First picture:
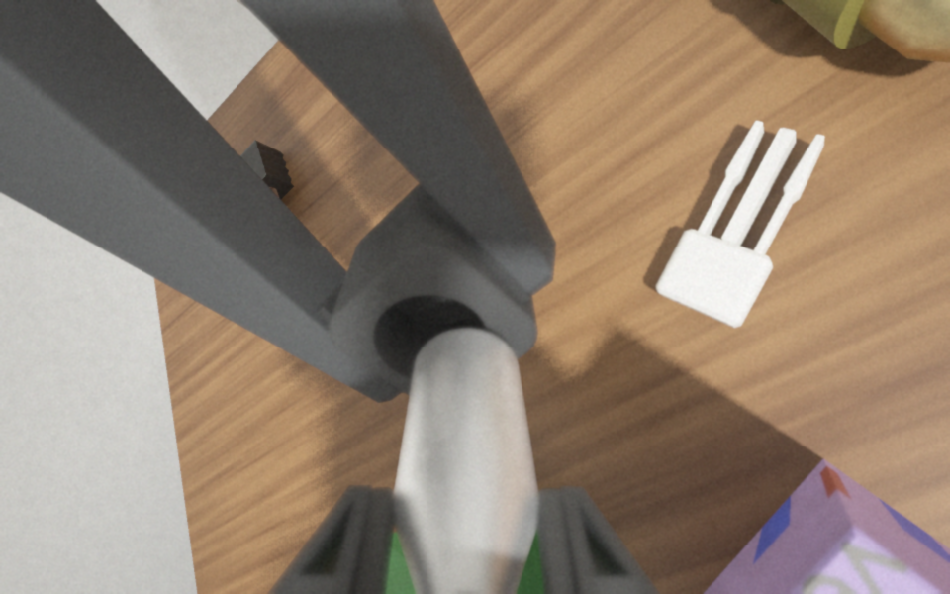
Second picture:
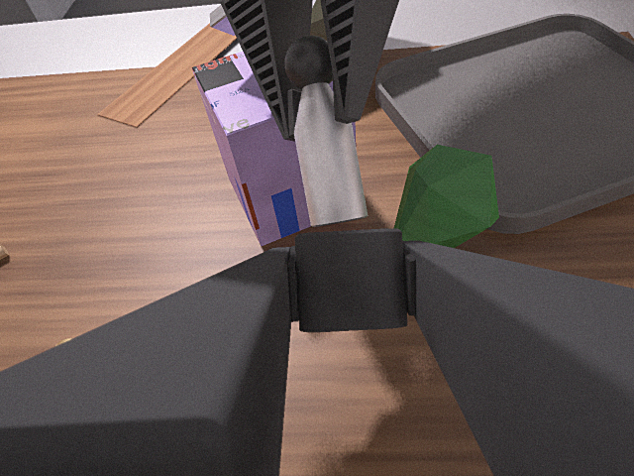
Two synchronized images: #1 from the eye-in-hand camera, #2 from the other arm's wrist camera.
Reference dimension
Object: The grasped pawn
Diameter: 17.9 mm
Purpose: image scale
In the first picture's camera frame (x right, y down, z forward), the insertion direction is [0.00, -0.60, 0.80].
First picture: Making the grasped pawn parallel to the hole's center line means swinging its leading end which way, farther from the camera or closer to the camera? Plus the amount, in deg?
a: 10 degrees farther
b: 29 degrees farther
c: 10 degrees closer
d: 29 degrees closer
c
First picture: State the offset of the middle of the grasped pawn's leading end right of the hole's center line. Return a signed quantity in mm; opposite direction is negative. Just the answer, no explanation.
6.4
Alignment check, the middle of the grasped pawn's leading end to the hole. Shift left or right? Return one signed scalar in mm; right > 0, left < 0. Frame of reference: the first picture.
-6.4
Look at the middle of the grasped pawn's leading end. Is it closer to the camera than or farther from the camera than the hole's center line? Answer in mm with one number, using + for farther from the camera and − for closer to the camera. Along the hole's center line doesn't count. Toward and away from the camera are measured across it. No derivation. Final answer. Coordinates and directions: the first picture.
2.9
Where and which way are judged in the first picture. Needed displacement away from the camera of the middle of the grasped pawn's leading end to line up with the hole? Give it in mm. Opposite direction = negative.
-2.9
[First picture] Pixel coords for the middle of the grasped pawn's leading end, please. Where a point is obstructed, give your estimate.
(466, 372)
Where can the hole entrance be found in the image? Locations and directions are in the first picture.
(431, 341)
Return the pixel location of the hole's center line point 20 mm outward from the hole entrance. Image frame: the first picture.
(422, 434)
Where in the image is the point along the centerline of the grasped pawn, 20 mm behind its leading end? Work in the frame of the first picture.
(466, 456)
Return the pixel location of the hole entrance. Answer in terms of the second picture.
(348, 233)
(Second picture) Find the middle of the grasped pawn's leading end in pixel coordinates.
(339, 222)
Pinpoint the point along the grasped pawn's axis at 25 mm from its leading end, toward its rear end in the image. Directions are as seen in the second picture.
(325, 141)
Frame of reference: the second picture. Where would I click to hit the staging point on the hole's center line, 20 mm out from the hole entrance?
(344, 166)
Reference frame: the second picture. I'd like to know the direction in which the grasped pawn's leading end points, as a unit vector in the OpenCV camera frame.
[0.18, 0.98, 0.06]
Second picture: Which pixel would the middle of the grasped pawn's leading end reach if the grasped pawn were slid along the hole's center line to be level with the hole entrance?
(340, 235)
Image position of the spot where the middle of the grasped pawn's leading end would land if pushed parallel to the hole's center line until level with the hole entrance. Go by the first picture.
(466, 355)
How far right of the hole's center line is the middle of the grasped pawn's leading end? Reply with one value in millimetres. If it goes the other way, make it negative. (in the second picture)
-2.5
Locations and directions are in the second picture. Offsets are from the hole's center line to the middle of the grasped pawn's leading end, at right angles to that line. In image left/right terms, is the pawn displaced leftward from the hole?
Yes
